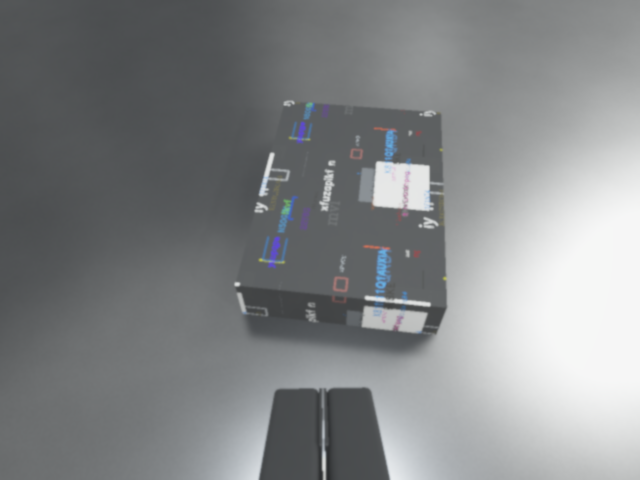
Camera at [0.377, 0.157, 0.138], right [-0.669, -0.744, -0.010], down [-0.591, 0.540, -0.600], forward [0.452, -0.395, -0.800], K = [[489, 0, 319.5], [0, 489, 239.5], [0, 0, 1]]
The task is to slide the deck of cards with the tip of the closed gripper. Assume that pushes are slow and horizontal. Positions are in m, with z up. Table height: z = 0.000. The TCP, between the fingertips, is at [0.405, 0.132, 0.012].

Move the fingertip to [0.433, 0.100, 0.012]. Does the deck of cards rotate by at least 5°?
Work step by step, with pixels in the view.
The push goes from [323, 422] to [339, 279].
In the view, it goes mostly up.
The center of mass is at [351, 203]. Projected to the push's height, it's at [351, 196].
The push's line passes through the center of mass.
Pushing up, through the center of mass, slides it with almost no turn.
Answer: No

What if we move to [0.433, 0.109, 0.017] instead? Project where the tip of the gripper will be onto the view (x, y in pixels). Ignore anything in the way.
[319, 289]

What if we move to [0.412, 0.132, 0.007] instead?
[308, 407]

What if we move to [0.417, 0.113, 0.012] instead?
[348, 343]
